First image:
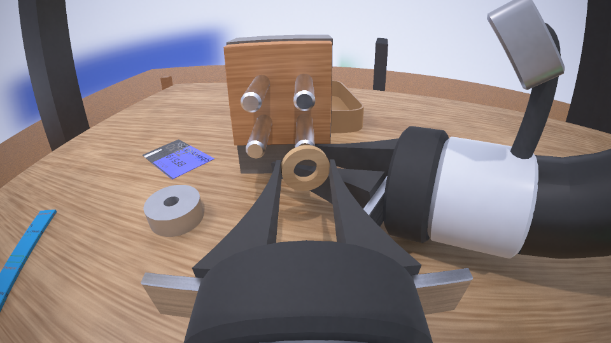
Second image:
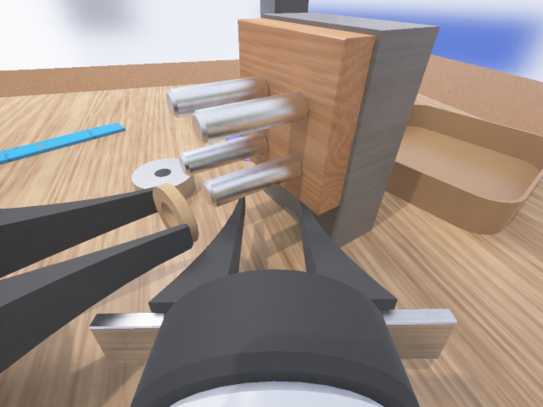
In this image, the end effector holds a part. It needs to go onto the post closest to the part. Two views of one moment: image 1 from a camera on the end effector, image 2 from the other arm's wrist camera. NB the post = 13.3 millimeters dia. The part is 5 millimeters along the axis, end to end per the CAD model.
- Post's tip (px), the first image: [305, 149]
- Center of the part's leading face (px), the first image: [304, 166]
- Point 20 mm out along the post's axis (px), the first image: [305, 165]
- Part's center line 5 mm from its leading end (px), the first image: [306, 170]
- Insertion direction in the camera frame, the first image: [-0.01, -0.52, 0.86]
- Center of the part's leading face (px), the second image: [180, 212]
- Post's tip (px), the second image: [207, 195]
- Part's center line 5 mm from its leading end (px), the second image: [170, 217]
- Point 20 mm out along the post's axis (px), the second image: [164, 210]
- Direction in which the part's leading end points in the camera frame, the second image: [0.71, -0.42, 0.56]
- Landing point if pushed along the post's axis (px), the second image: [208, 202]
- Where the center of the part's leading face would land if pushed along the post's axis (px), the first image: [304, 156]
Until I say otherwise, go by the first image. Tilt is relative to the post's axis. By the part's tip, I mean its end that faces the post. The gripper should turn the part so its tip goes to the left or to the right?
So the tip goes to the right.
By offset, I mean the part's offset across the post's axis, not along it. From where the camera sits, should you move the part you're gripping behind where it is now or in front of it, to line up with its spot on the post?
In front
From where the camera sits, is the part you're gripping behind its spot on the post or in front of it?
Behind
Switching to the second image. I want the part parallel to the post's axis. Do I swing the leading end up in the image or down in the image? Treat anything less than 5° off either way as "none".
Down
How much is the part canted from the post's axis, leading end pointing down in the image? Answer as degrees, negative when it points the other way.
-6.3
